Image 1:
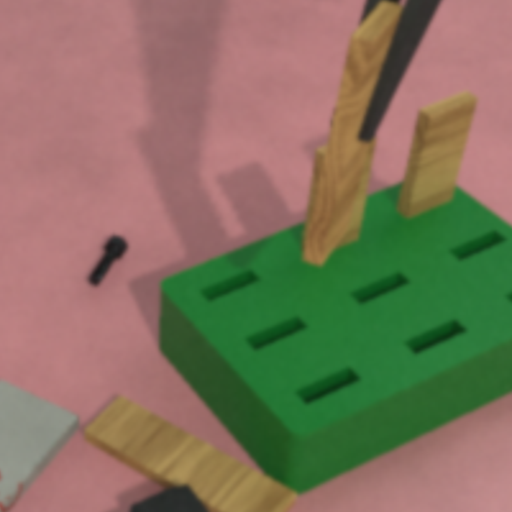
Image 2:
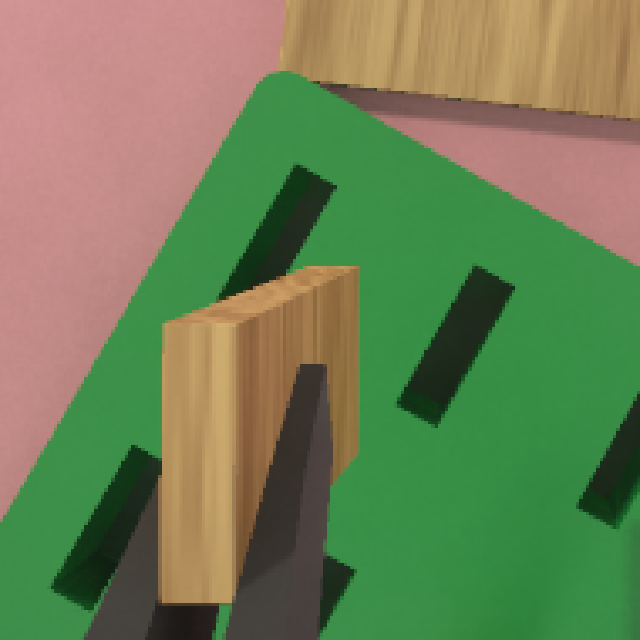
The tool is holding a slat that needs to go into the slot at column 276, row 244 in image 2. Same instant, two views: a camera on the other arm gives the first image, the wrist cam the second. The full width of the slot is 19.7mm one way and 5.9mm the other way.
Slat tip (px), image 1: (325, 244)
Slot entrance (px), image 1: (328, 385)
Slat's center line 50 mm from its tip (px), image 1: (363, 81)
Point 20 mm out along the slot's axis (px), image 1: (337, 336)
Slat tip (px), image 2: (333, 359)
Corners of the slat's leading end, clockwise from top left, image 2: (309, 266), (359, 266), (358, 453), (307, 453)
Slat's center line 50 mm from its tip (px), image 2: (241, 430)
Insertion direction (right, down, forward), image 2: [-0.04, 0.09, 0.99]
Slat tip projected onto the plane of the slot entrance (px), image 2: (365, 335)
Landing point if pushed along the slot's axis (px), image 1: (308, 348)
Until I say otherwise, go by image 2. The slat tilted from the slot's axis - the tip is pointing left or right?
Right
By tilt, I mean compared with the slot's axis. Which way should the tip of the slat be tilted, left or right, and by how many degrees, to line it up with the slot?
Left, 3 degrees
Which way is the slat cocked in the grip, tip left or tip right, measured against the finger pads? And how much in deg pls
0°
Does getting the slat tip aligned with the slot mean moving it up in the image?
Yes
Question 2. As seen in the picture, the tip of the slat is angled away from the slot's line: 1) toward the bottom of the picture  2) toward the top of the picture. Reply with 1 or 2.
2
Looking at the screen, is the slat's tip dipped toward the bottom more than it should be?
No
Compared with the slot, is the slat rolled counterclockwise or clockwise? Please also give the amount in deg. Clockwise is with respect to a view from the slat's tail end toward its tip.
Counterclockwise, 29°
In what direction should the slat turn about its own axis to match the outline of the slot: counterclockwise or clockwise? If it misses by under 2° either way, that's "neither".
Clockwise
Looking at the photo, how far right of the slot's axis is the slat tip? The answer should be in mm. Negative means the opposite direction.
+11.1
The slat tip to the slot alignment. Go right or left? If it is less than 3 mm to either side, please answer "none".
Left
